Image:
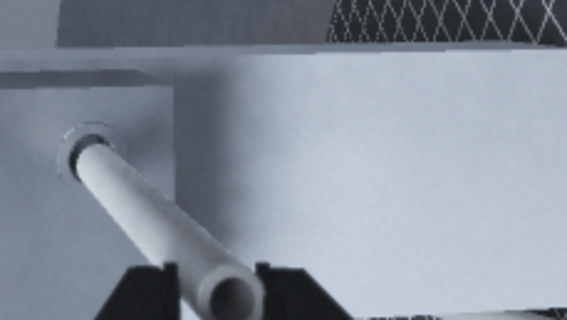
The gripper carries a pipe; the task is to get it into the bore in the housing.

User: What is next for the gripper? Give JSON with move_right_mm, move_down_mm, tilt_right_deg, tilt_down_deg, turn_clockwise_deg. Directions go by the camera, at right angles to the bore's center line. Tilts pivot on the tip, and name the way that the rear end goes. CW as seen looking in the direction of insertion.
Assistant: {"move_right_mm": 0.1, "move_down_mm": -0.1, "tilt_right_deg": 0, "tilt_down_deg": 0, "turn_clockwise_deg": 0}
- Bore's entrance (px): (93, 159)
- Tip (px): (97, 165)
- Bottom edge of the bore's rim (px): (93, 183)
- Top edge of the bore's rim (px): (93, 136)
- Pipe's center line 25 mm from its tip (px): (122, 191)
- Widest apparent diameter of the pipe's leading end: 43 px
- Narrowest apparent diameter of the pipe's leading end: 41 px
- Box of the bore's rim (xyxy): [71, 136, 115, 183]
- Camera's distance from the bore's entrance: 22.5 cm
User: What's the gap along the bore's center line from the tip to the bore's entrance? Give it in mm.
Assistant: Unclear from nearly end-on: roughly 0 to 11 mm. A look from the side would help.
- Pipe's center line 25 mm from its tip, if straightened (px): (122, 191)
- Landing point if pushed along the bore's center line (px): (92, 160)
